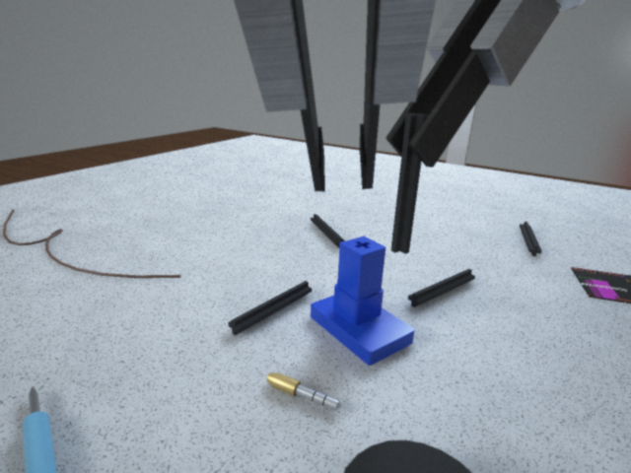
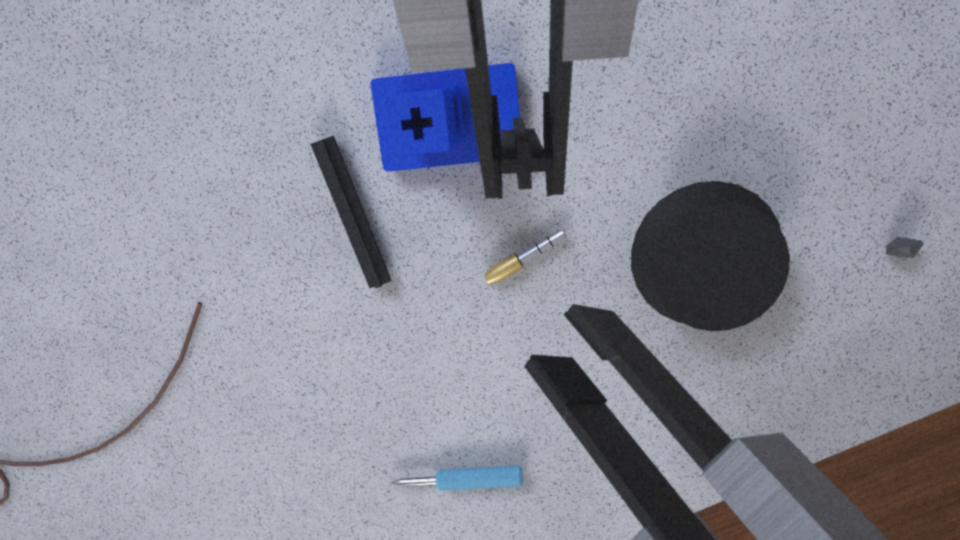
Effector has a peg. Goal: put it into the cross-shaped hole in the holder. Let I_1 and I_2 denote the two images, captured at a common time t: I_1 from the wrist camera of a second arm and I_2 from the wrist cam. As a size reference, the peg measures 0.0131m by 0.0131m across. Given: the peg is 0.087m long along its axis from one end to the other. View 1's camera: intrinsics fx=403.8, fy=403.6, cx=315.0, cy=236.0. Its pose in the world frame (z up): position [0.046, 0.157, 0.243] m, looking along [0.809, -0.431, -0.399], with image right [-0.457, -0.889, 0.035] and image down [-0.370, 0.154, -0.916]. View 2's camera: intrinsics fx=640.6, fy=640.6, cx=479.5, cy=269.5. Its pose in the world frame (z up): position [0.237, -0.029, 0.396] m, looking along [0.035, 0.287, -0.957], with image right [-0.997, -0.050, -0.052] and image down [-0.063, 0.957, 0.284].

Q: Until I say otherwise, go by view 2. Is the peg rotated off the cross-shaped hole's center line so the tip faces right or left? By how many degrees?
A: left, 1°

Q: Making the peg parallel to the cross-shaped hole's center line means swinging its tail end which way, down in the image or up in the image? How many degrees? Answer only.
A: up, 1°

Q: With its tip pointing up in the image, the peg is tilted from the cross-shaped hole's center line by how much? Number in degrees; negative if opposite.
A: 1

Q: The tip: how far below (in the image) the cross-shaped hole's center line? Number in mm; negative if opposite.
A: 3

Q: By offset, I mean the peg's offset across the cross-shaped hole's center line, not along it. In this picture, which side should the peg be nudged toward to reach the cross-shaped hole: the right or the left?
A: It should be nudged toward the left.

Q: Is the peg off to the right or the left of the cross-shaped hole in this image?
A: The right
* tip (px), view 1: (400, 249)
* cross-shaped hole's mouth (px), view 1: (362, 244)
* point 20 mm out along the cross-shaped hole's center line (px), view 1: (365, 220)
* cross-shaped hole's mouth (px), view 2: (416, 123)
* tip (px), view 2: (518, 134)
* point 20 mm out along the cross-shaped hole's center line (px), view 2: (409, 127)
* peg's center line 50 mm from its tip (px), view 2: (521, 149)
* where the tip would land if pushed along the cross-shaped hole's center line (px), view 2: (517, 131)
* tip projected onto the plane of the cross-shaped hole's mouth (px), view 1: (397, 269)

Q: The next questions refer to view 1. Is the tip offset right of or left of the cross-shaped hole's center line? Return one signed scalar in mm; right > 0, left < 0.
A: 26

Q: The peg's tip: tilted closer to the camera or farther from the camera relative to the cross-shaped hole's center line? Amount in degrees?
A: farther, 1°
